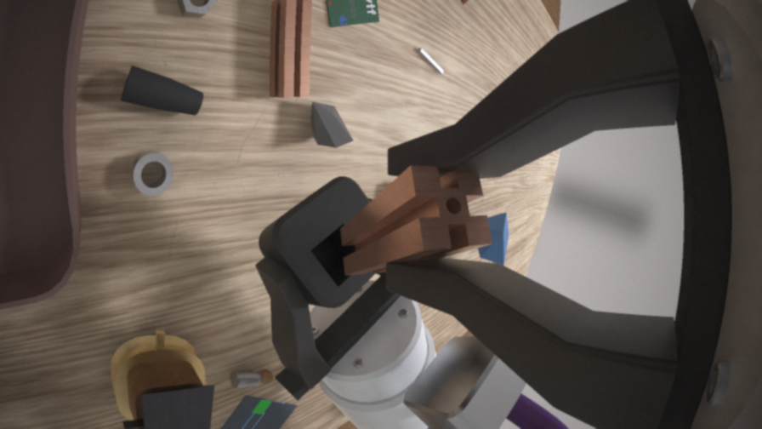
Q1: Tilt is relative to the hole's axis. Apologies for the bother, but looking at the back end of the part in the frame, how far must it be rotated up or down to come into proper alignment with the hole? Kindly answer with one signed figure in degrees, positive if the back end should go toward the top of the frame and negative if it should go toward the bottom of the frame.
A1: -5°

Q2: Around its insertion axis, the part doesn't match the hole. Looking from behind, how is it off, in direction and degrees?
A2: Clockwise by 35°

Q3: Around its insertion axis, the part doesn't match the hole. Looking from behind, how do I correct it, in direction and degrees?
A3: Counter-clockwise by 35°

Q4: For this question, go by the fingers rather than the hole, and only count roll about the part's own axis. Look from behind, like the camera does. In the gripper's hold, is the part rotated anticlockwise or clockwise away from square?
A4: It's rotated anticlockwise by 3 degrees.

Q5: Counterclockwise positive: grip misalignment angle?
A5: +3°

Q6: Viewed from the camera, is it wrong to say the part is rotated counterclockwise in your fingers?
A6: No

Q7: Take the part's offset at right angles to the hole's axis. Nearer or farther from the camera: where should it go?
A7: nearer

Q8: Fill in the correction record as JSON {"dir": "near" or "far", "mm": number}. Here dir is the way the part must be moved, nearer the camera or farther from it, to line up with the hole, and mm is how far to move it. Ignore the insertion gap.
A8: {"dir": "near", "mm": 3}

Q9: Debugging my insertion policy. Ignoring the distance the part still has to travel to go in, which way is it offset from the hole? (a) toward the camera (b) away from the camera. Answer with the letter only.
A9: b

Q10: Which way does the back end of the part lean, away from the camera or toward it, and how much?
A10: Toward the camera, 11 degrees.

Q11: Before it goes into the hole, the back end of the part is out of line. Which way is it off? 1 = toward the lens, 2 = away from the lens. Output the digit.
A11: 1

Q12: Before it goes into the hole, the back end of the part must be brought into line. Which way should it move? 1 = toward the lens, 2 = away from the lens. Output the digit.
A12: 2
